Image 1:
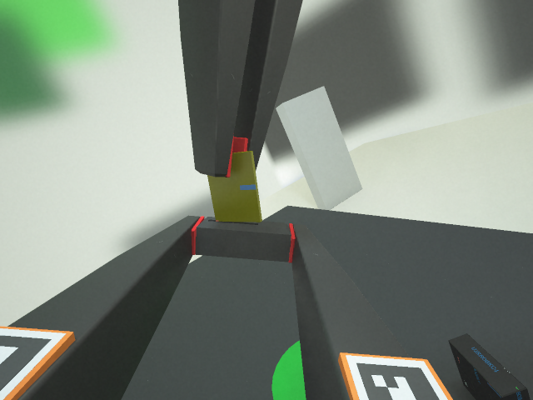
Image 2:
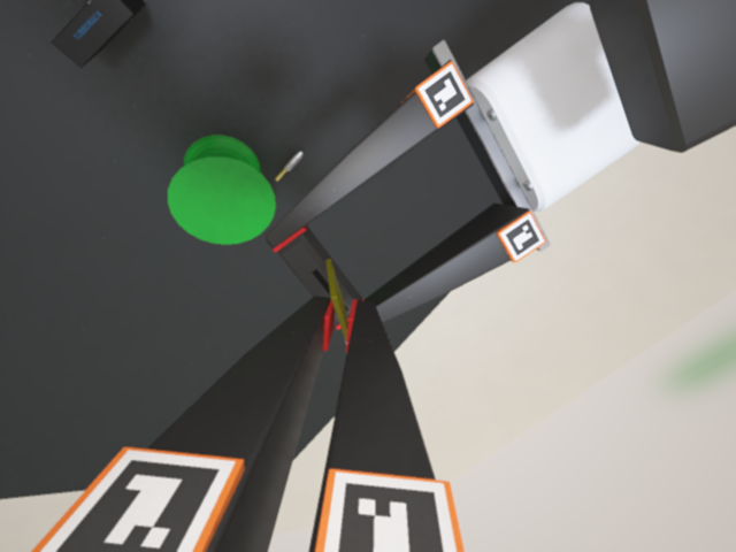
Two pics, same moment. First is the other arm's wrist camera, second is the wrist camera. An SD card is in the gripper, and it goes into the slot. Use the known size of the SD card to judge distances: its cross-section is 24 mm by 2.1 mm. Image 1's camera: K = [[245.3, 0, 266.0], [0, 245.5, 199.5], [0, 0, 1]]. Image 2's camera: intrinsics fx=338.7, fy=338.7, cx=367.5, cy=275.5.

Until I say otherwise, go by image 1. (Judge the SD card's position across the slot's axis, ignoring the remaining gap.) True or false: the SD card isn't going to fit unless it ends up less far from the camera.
False

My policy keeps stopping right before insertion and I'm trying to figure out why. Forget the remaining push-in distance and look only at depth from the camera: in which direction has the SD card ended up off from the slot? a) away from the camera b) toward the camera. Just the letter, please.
b

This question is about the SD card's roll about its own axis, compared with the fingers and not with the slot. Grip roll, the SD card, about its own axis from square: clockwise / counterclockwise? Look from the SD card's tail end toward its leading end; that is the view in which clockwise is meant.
Counterclockwise

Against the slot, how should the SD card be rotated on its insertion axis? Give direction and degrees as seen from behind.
Anticlockwise 21°

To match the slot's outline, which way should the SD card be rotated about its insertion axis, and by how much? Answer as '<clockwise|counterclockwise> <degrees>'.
counterclockwise 21

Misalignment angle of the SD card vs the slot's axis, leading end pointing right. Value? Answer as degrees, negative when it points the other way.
12

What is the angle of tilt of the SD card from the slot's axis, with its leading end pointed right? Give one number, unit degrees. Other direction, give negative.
12

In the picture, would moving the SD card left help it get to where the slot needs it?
Yes
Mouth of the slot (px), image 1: [233, 222]
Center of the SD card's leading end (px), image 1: [238, 221]
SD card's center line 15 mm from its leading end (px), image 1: [233, 190]
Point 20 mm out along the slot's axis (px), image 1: [235, 182]
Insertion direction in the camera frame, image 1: [-0.08, 0.98, 0.17]
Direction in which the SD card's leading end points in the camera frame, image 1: [0.12, 0.96, 0.25]
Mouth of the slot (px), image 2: [330, 291]
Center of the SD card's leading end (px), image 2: [335, 282]
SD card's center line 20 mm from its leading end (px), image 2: [339, 306]
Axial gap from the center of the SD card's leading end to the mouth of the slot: 0.2 cm
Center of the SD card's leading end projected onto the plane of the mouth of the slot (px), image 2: [335, 280]
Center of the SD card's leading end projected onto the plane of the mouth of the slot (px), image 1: [238, 225]

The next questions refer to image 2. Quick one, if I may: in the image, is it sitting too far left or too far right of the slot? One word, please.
right

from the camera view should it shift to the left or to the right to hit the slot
to the left
